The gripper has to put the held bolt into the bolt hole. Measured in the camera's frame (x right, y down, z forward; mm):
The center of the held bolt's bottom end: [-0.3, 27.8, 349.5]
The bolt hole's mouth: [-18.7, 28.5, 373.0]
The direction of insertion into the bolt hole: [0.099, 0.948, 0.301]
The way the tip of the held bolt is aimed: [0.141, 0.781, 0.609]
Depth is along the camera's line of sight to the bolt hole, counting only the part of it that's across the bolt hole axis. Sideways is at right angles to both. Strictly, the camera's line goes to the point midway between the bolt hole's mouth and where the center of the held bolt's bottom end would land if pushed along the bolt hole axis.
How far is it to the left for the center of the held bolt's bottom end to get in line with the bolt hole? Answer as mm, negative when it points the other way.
17.6
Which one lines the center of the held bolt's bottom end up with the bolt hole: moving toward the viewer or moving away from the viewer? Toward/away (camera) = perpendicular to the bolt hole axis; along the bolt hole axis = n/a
away
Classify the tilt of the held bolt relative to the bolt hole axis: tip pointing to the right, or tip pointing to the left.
right
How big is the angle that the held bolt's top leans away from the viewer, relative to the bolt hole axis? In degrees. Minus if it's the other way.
-20
